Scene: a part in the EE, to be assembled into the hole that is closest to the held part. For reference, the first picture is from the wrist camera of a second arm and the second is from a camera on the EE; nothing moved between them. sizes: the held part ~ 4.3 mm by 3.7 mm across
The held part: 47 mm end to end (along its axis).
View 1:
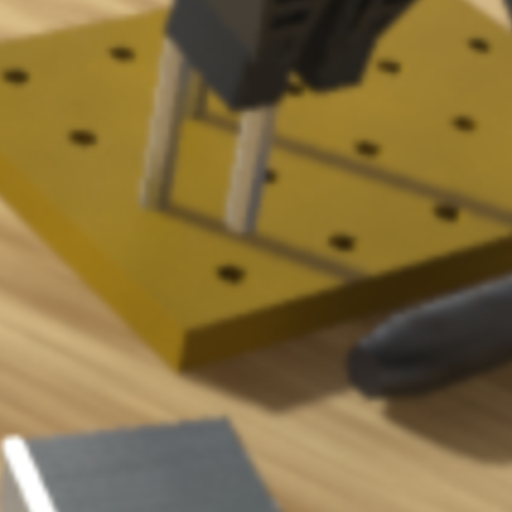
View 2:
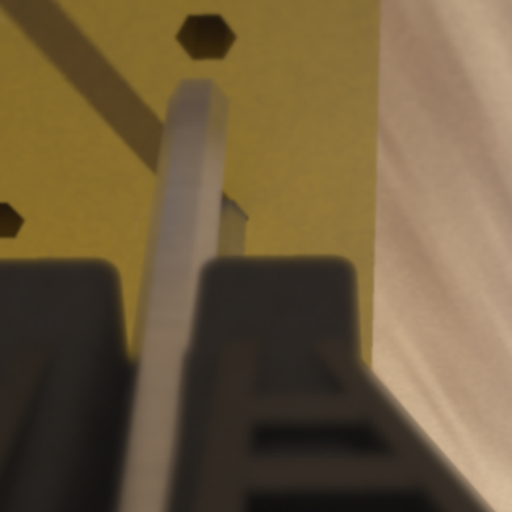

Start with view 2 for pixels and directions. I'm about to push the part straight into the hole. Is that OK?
Yes. It's lined up and straight, so slide it straight in.
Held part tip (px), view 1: (240, 226)
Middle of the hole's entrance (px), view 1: (231, 274)
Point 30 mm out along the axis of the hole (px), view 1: (267, 77)
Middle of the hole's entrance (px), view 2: (205, 37)
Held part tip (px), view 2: (198, 98)
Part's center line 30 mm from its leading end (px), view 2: (157, 448)
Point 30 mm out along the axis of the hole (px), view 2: (170, 338)
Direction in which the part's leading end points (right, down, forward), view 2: [0.00, -0.64, 0.77]
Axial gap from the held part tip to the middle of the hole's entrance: 7.5 mm
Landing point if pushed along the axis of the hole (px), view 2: (206, 38)
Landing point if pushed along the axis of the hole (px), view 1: (231, 274)
